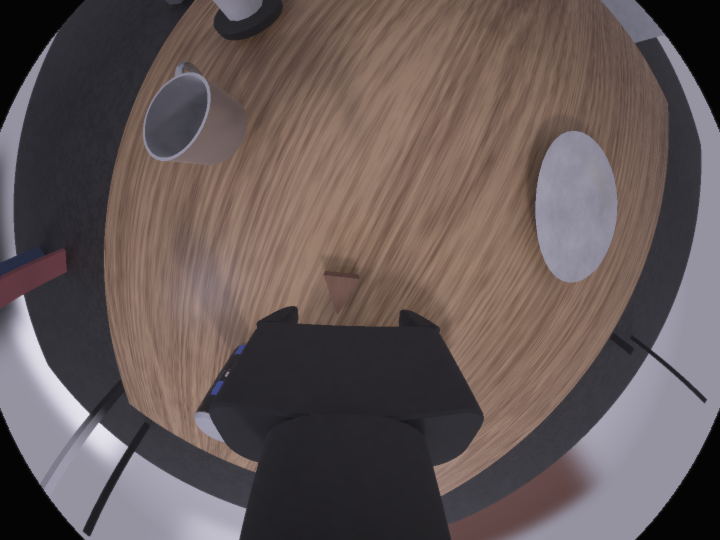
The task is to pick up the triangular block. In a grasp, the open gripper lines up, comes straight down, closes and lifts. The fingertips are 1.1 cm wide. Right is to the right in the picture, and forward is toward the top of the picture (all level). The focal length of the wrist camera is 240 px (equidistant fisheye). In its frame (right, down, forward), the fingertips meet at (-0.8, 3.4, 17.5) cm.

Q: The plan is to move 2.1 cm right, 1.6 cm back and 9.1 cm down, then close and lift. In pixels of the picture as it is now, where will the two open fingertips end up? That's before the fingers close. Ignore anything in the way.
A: (334, 287) and (402, 289)

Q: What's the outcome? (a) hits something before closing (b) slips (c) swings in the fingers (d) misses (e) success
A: a
